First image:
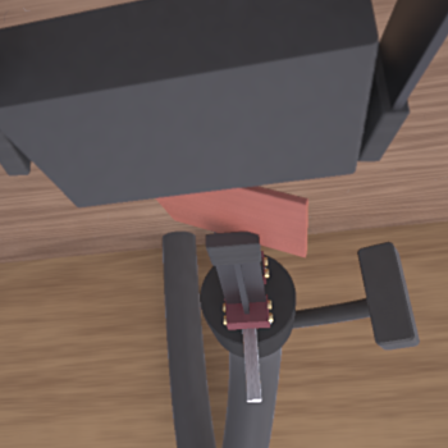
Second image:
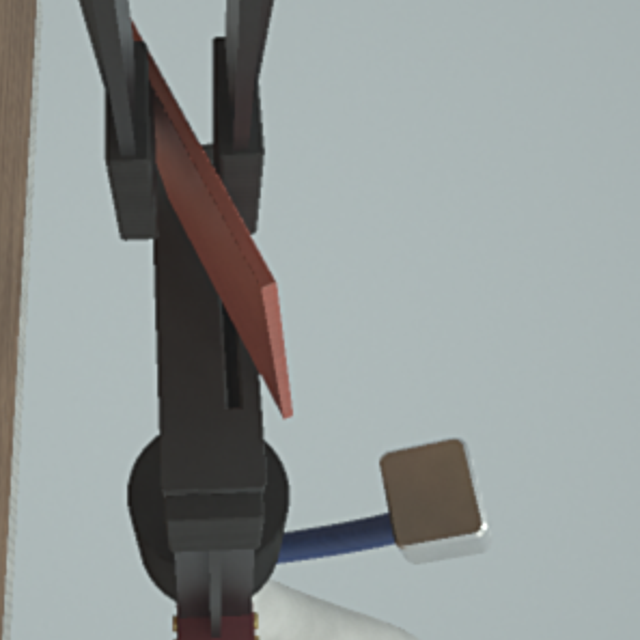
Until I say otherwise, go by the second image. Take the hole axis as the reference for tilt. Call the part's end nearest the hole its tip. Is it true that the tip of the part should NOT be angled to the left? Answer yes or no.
no
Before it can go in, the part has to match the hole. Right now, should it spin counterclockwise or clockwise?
clockwise
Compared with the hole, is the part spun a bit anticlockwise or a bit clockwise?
anticlockwise
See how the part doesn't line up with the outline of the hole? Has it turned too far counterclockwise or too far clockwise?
counterclockwise
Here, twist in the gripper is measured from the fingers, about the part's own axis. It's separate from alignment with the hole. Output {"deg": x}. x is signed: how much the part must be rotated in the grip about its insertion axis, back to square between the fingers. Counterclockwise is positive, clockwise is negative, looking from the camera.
{"deg": -22}
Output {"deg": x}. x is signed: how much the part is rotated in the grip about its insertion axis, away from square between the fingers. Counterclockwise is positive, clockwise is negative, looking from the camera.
{"deg": 22}
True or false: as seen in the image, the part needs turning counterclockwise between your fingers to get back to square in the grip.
False
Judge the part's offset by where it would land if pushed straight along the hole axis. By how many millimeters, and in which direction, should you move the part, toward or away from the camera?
6.8 mm away from the camera
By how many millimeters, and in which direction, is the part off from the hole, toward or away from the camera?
6.8 mm toward the camera
